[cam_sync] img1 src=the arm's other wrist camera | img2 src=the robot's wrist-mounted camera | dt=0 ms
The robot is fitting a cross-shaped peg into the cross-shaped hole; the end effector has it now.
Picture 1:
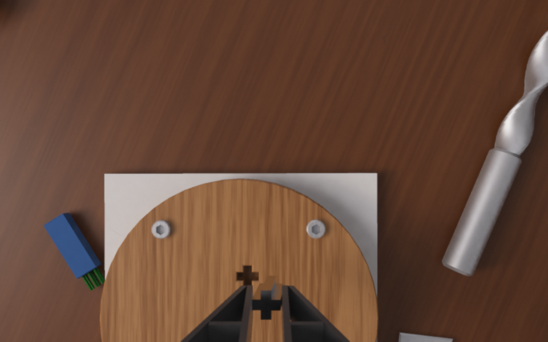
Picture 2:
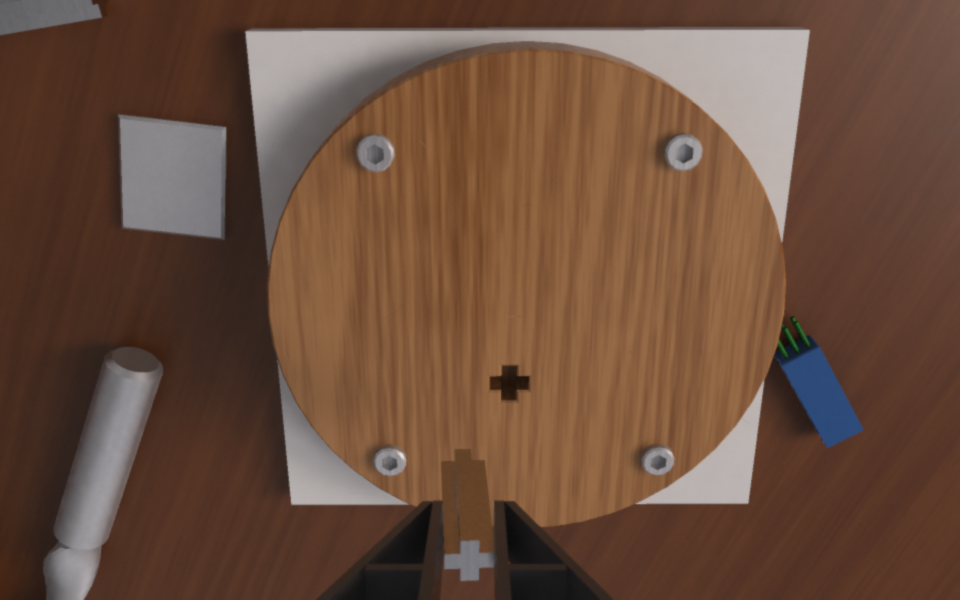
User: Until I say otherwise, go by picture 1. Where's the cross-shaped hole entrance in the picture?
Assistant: x=247, y=276

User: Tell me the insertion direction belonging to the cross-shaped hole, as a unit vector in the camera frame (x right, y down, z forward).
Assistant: [0.00, 0.00, 1.00]

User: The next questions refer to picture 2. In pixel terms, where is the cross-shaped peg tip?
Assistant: x=462, y=467

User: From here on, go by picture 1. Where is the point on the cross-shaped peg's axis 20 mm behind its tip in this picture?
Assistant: x=267, y=301

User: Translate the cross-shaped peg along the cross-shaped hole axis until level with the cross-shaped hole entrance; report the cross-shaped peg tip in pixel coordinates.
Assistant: x=272, y=270

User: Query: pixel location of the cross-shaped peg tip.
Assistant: x=271, y=288

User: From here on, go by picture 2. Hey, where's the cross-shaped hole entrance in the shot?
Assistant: x=509, y=384

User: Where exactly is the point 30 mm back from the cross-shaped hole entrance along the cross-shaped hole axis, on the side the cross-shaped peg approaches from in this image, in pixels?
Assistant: x=514, y=466

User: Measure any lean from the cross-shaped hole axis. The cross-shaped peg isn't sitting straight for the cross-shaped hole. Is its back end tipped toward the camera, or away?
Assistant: Away

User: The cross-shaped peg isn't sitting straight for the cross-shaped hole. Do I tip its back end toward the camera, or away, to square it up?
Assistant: Toward

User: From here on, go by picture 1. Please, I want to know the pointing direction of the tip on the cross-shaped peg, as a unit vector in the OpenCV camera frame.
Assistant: [0.06, 0.04, 1.00]

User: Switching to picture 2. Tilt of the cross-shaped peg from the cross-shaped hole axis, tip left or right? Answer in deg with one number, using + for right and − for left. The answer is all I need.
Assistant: -3.4

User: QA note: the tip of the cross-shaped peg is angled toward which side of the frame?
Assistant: Left

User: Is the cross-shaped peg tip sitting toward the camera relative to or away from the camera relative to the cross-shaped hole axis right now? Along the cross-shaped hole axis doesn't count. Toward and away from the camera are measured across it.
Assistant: away

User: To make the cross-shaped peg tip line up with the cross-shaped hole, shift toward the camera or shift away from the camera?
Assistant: toward

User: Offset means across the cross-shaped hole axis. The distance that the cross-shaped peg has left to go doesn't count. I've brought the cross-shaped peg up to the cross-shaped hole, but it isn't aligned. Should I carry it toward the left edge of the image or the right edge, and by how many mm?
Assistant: The right edge, 8.9 mm

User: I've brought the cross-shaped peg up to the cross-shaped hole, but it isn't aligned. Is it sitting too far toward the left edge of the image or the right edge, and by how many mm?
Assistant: The left edge, 8.9 mm

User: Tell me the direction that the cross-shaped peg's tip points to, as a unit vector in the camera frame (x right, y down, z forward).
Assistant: [-0.06, -0.42, 0.91]

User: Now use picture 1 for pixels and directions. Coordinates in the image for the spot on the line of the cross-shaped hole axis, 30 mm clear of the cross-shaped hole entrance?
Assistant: x=242, y=297

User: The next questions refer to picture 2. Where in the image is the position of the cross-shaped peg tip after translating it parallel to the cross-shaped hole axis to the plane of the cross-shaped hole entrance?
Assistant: x=465, y=393

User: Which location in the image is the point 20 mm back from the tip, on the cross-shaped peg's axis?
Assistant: x=468, y=543

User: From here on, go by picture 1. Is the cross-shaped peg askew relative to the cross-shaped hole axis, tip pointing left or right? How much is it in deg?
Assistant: right, 3.5 deg

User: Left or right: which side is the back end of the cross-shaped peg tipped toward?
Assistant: Left
